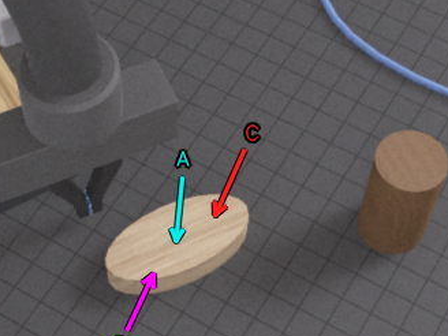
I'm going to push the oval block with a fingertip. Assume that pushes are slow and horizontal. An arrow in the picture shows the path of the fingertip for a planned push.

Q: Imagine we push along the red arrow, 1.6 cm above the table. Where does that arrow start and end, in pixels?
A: From (244, 150) to (215, 214)

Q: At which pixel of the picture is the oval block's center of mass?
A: (177, 244)

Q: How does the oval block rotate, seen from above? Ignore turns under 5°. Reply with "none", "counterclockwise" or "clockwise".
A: clockwise
